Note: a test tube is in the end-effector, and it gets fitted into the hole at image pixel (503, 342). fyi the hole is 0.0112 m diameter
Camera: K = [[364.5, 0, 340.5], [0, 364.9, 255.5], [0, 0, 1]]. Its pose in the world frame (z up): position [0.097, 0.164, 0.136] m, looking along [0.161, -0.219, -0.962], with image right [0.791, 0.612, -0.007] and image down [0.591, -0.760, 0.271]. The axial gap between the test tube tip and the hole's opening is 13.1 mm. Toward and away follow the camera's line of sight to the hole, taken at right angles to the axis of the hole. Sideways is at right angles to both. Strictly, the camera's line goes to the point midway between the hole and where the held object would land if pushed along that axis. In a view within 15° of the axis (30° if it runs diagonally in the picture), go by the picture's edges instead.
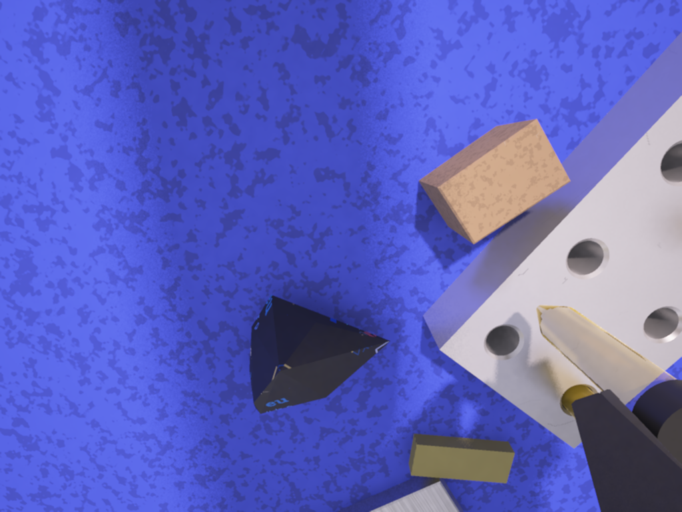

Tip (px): (540, 309)
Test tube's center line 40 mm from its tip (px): (660, 404)
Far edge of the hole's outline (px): (514, 352)
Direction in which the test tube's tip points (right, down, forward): [-0.01, -0.29, 0.96]
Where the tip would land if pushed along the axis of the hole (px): (519, 292)
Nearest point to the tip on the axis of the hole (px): (522, 364)

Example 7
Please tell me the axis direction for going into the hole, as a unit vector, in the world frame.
[0.00, 0.00, -1.00]

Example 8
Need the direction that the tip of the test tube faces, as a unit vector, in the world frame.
[-0.03, 0.00, -1.00]

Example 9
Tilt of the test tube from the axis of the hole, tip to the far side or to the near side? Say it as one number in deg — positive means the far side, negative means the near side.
-1

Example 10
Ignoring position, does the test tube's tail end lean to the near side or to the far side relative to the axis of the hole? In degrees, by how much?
Far side, 1°

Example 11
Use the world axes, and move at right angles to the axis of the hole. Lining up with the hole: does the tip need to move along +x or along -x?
+x

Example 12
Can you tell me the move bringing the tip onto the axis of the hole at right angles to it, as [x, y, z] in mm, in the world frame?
[8.8, -15.8, 0.0]

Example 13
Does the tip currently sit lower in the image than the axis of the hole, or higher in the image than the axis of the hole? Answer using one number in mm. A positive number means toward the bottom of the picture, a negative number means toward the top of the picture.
-14.9
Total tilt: 1°
